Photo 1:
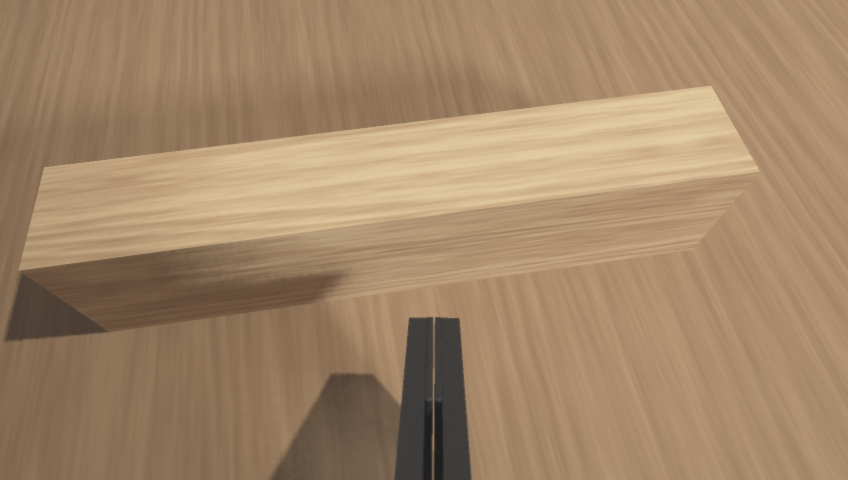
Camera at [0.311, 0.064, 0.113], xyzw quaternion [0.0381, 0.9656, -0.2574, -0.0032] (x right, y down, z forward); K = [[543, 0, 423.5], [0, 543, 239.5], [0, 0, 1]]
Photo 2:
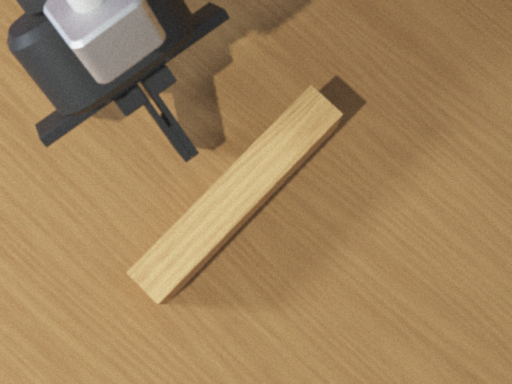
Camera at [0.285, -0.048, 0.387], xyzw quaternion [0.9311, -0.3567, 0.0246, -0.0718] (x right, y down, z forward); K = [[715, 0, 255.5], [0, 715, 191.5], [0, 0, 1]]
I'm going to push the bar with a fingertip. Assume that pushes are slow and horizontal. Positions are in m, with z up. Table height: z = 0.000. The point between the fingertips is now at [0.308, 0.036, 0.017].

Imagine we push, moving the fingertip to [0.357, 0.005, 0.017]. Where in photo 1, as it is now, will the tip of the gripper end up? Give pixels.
[184, 240]

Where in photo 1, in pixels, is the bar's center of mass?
[401, 212]

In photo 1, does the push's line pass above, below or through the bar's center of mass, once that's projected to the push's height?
Below it

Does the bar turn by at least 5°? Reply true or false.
true
